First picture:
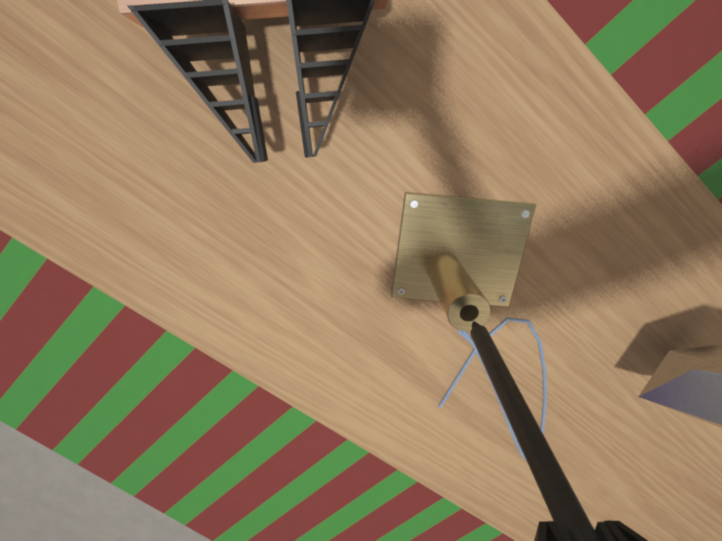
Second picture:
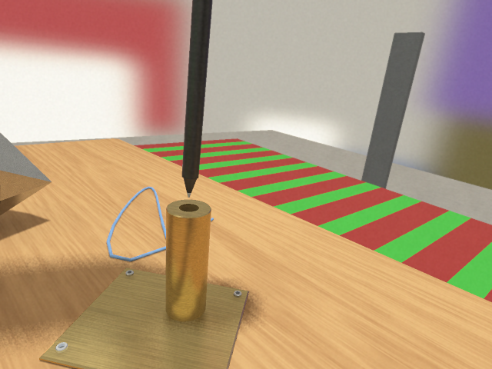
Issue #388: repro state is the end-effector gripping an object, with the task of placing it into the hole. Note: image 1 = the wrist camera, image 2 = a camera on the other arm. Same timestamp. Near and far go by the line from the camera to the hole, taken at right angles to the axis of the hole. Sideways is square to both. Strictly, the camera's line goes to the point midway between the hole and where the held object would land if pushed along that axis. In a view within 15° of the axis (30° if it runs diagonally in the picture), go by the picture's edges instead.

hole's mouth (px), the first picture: (469, 313)
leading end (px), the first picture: (473, 320)
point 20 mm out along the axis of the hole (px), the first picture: (483, 337)
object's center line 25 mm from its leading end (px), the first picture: (489, 355)
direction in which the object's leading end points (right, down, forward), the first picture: [0.02, -0.39, 0.92]
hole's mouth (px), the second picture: (189, 207)
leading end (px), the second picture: (188, 197)
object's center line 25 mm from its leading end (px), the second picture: (192, 140)
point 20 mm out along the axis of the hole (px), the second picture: (190, 163)
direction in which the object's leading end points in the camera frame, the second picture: [-0.13, 0.94, 0.32]
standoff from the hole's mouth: 4 mm
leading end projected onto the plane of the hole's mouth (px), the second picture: (188, 206)
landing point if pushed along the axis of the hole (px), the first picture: (470, 315)

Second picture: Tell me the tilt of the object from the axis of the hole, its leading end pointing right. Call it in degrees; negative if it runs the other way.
-2

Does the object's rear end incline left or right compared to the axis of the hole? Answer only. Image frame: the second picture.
right

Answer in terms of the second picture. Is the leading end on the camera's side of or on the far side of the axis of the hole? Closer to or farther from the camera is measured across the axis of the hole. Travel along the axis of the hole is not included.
far side
